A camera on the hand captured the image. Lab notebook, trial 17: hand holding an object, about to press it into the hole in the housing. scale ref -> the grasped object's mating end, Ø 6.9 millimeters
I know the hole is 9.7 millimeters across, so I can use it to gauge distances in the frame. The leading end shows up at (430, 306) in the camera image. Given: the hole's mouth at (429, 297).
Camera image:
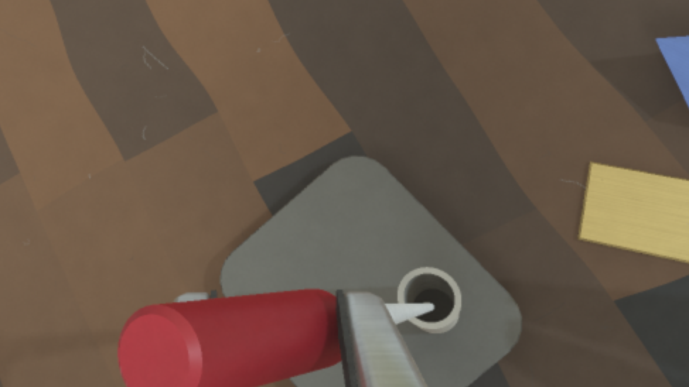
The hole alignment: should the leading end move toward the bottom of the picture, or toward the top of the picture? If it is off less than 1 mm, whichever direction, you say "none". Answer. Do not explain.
up
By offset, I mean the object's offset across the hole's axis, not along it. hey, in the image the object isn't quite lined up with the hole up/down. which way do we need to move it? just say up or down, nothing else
up
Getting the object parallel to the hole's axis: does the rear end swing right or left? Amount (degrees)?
right, 17 degrees
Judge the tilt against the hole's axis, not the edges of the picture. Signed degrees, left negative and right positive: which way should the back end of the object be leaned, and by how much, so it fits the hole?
+17°
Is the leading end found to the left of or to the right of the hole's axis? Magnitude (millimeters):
0 mm
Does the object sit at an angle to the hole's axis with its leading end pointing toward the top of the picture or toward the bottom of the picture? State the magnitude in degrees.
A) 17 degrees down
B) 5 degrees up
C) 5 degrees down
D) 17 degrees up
B
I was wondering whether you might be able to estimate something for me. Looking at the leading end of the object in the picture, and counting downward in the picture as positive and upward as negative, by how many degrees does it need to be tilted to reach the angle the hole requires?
+5°
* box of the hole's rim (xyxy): [403, 273, 454, 322]
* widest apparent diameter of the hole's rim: 53 px
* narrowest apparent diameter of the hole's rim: 48 px
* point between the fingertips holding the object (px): (276, 302)
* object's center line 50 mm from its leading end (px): (320, 327)
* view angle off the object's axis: 18 degrees
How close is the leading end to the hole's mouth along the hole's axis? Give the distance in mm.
Can't tell exactly when looking along the axis: roughly 0 to 15 mm. A side view would help.
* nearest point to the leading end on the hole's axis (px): (428, 295)
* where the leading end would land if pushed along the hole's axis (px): (431, 308)
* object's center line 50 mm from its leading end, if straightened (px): (422, 291)
